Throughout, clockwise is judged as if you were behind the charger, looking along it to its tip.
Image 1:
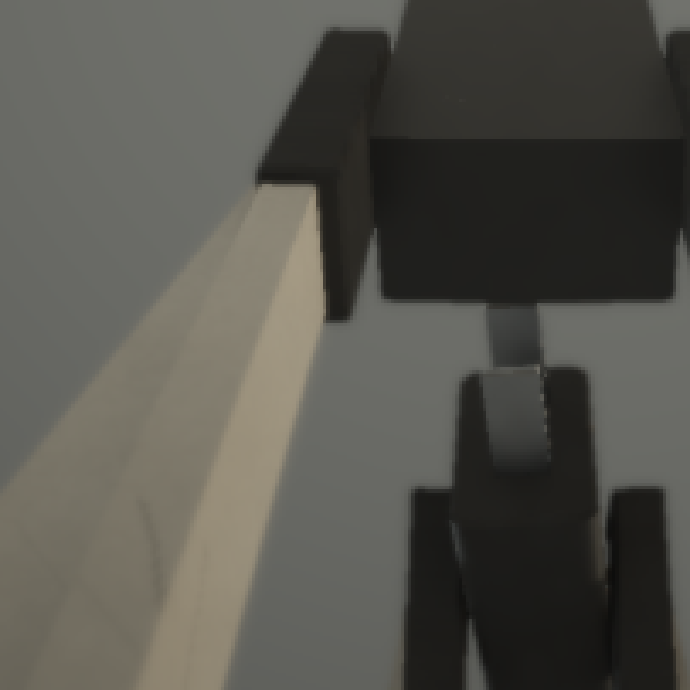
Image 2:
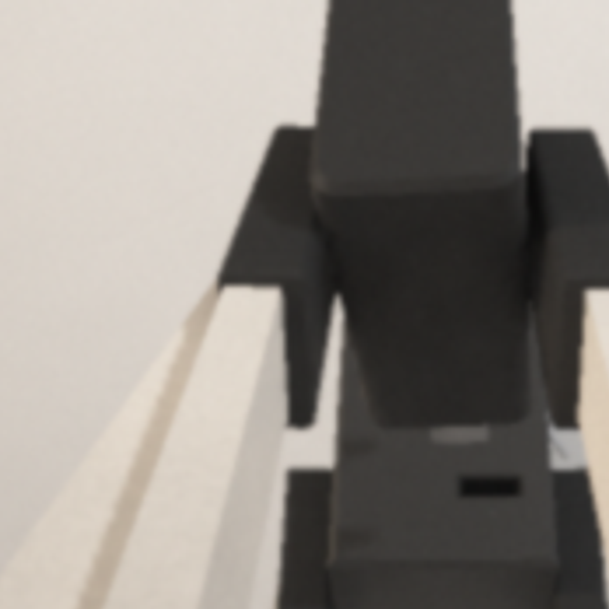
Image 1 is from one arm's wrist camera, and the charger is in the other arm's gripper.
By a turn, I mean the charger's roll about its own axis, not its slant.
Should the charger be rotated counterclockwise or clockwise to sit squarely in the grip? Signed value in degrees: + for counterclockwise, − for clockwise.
0

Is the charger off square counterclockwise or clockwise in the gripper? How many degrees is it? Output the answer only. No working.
0 degrees
